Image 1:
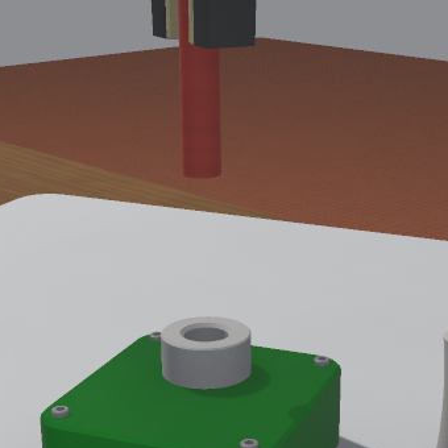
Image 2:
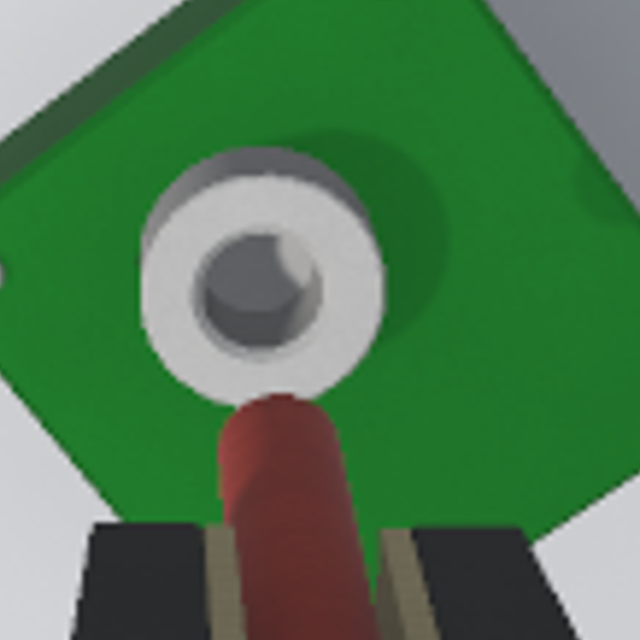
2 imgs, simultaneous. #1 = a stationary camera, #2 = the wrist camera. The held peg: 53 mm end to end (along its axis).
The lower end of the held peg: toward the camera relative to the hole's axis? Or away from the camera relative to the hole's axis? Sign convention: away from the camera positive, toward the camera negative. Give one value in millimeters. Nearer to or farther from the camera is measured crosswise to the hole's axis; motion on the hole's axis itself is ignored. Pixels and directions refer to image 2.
-0.2

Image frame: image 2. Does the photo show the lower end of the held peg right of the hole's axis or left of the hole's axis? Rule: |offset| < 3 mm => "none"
none

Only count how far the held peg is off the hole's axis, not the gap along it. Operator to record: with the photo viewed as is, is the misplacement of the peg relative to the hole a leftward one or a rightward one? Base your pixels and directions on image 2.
Leftward
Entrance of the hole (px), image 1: [206, 331]
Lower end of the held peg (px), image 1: [201, 173]
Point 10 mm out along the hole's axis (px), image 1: [205, 293]
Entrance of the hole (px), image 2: [263, 295]
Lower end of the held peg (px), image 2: [278, 450]
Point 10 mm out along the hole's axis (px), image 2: [268, 329]
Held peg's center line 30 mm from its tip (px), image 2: [303, 613]
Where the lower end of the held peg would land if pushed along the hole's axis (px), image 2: [254, 294]
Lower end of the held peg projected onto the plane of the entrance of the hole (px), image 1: [204, 330]
